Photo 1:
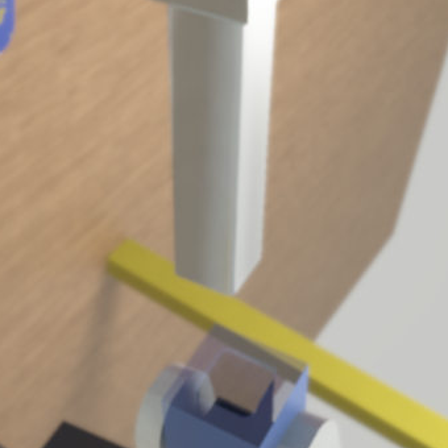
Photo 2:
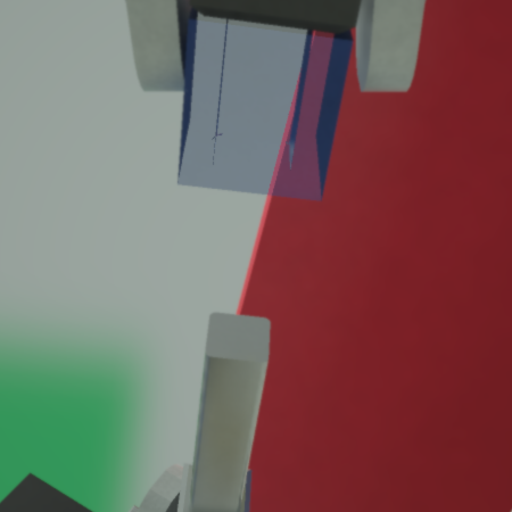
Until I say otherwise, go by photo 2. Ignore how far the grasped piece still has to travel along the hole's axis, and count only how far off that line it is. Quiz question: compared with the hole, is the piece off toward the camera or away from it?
Toward it
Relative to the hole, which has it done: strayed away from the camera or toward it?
toward
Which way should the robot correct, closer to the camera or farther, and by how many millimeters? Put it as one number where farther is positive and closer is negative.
+1.8 mm
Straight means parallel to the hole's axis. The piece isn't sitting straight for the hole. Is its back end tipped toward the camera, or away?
Away
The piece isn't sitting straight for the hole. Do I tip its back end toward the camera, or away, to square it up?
Toward
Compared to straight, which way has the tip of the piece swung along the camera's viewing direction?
Toward the camera
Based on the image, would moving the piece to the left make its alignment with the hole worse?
No
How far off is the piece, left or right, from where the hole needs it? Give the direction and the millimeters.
1.4 mm right
